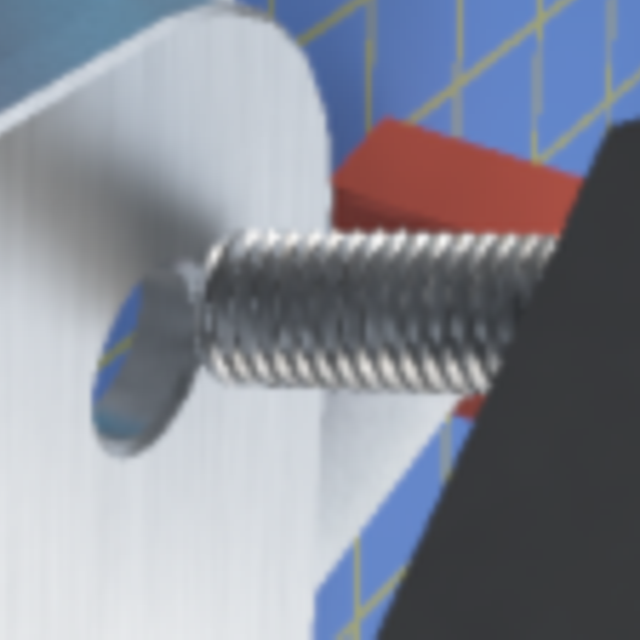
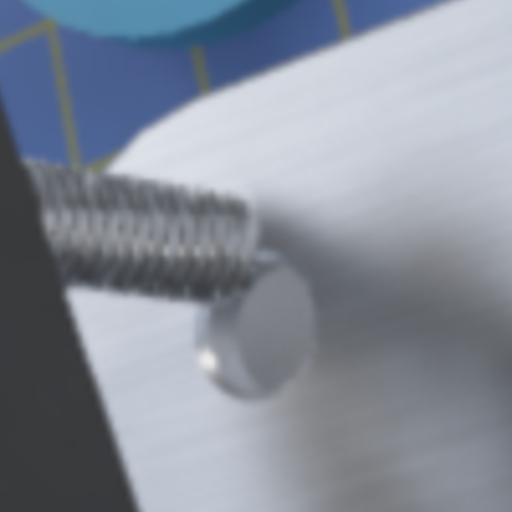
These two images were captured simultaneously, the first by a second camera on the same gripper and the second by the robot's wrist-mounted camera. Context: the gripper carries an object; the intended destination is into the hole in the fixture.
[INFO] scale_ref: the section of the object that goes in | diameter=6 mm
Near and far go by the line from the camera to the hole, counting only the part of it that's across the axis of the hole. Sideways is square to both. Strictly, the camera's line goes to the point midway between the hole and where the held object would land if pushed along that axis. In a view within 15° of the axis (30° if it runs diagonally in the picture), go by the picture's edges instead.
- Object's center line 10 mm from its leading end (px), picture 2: (68,226)
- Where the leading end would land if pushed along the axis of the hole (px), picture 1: (213,301)
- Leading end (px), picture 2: (224,249)
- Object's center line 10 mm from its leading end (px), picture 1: (449,313)
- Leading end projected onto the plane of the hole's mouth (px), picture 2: (233,251)
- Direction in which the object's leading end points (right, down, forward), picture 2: [0.75, 0.22, 0.62]
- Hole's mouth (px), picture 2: (255,325)
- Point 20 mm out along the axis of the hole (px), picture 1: (605,527)
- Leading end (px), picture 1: (230,307)

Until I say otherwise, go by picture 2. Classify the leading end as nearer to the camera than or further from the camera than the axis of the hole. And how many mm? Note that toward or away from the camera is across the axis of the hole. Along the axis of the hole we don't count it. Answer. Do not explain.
Further, 2.2 mm

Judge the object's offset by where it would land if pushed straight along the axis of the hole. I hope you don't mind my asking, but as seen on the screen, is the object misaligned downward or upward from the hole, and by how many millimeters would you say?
Upward, 3.4 mm

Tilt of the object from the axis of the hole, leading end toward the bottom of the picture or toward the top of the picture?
Up

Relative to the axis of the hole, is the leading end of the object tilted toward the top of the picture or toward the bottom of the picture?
Up

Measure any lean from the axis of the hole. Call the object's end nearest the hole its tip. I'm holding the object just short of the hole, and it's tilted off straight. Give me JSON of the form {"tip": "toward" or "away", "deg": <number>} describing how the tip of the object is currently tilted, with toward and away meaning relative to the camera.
{"tip": "toward", "deg": 15}
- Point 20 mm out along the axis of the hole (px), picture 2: (3,280)
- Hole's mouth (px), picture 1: (152,358)
